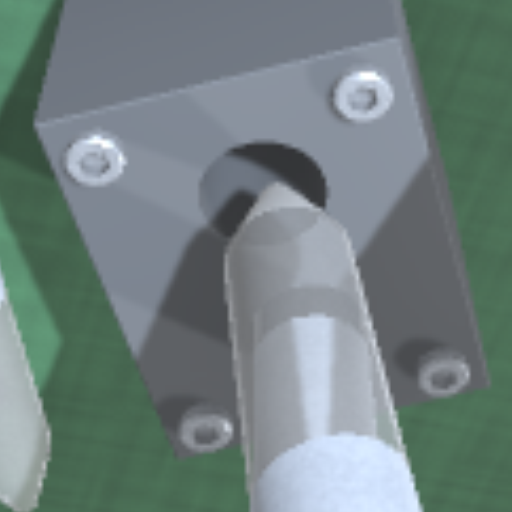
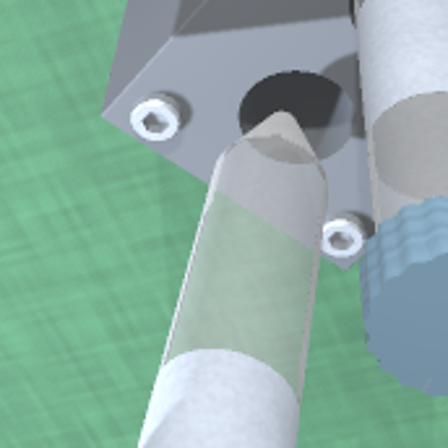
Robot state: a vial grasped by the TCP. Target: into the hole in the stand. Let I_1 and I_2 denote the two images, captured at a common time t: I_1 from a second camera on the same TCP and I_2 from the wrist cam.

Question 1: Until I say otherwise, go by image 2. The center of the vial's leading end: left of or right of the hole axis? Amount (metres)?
Left, 0.0018 m

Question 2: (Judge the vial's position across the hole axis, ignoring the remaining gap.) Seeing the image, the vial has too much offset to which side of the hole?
The left

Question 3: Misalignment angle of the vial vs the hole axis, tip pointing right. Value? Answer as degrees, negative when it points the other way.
6

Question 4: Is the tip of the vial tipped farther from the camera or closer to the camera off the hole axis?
Farther

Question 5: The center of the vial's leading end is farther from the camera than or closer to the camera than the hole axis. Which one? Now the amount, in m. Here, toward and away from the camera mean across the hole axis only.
Closer, 0.0006 m
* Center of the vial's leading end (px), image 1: (276, 195)
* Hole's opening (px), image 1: (263, 194)
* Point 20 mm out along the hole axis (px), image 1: (264, 317)
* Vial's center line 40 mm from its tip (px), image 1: (324, 454)
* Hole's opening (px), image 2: (296, 118)
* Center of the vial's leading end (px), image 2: (282, 122)
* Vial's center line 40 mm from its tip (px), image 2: (234, 362)
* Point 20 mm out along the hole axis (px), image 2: (297, 225)
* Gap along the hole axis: 0.0016 m
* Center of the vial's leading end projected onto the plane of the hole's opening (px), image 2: (282, 114)
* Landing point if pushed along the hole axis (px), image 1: (276, 186)

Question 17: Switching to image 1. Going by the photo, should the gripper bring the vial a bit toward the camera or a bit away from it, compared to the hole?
A bit away from the camera, 1.1 mm.

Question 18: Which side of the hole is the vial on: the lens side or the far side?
the lens side
